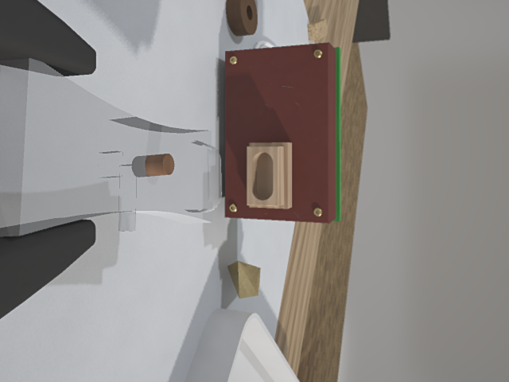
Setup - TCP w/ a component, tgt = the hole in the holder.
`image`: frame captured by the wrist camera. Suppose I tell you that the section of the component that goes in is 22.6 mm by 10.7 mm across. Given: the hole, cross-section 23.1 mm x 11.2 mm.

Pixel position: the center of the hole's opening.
[262, 176]
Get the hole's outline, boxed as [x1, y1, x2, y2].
[251, 152, 273, 200]
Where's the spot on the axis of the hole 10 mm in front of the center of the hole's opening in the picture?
[254, 177]
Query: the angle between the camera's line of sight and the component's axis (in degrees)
26.3 degrees
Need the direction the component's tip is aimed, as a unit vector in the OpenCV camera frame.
[0.26, 0.14, 0.96]
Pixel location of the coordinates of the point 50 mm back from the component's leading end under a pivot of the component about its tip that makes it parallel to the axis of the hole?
[94, 192]
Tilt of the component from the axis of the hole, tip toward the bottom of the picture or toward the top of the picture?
Down
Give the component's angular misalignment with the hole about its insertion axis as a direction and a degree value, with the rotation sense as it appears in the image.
anticlockwise 5.1 deg
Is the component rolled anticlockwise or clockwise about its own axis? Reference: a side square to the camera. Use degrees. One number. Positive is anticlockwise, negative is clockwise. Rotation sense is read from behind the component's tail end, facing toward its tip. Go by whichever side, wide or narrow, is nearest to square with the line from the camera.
12.4
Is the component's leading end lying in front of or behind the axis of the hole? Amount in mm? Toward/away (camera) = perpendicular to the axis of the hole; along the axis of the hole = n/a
In front, 4.4 mm
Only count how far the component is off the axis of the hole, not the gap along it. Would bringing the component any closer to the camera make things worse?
Yes
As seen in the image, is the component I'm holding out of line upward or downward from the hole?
upward
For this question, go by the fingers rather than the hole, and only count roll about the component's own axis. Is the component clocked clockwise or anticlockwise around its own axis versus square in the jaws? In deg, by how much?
Anticlockwise, 4.9 degrees
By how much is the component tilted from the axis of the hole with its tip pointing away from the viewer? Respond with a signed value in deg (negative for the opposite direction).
4.3
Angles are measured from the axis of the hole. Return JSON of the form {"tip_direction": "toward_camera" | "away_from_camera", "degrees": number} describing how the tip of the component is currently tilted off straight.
{"tip_direction": "away_from_camera", "degrees": 4.3}
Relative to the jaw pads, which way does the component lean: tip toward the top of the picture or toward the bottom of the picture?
Down
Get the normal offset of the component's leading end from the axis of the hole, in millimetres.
4.9 mm
